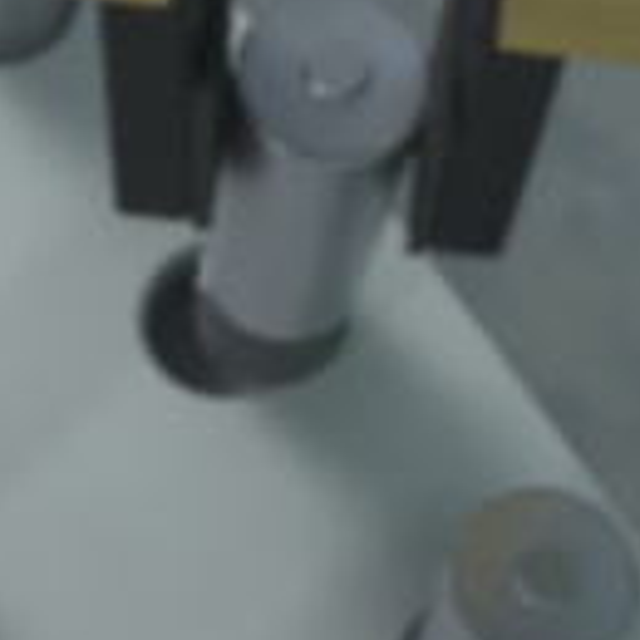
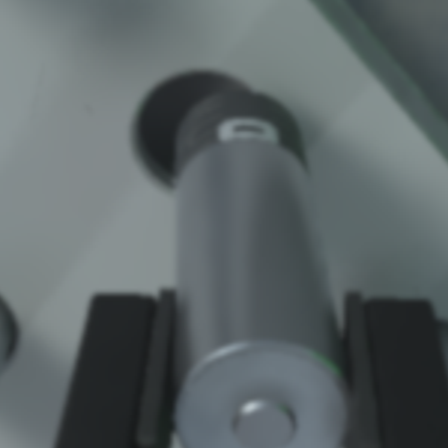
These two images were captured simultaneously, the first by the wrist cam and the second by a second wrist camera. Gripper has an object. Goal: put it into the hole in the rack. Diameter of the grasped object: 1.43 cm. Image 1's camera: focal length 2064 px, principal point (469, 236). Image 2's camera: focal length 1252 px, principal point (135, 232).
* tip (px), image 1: (272, 314)
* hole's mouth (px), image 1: (226, 317)
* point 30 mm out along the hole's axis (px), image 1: (231, 177)
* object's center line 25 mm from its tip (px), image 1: (299, 209)
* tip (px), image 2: (238, 146)
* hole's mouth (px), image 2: (202, 137)
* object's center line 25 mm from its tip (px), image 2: (248, 258)
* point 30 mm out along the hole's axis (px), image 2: (187, 263)
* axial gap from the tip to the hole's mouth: 2.3 mm
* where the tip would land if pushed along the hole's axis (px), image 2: (239, 138)
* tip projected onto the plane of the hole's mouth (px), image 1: (271, 323)
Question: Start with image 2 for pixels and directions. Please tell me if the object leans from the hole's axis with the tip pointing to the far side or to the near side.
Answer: near side
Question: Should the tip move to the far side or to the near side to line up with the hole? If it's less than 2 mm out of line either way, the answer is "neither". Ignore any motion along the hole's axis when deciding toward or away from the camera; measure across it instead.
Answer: neither
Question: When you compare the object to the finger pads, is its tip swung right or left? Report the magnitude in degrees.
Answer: left, 3 degrees
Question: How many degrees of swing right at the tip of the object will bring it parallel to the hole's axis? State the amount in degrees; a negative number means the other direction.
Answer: +4
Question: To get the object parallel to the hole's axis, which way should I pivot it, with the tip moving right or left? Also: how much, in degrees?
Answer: right, 4 degrees
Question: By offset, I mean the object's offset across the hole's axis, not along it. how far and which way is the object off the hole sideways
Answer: 4.2 mm right
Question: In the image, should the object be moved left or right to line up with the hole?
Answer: Left
